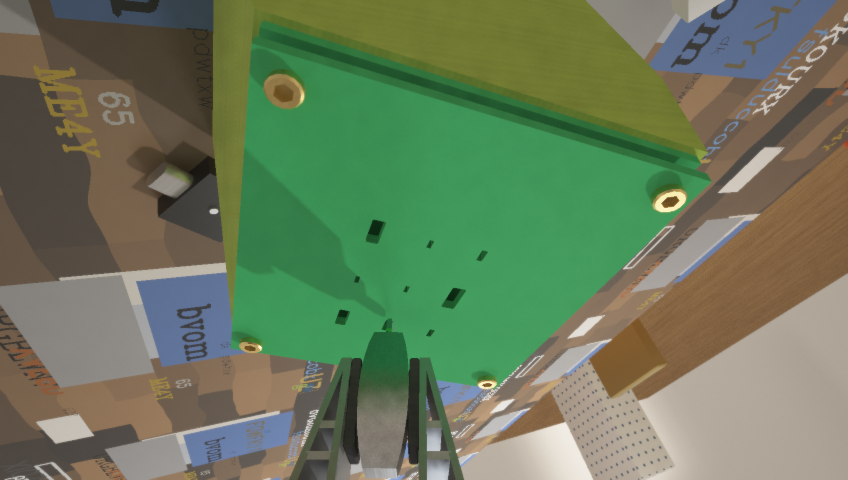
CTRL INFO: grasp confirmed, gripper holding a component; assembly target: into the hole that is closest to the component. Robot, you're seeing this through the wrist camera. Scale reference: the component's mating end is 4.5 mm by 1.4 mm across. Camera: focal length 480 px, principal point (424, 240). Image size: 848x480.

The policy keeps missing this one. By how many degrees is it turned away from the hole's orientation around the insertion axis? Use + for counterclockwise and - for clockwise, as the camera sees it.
19°
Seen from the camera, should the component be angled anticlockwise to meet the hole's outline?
No
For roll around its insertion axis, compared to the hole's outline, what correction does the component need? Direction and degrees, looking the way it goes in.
Clockwise 19°
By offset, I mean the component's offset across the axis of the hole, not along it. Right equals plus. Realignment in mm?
-1 mm
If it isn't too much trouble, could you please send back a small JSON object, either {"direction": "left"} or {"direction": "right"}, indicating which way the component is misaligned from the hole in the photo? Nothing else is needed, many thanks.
{"direction": "right"}
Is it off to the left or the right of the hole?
right
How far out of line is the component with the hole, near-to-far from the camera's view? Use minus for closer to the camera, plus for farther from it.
-4 mm
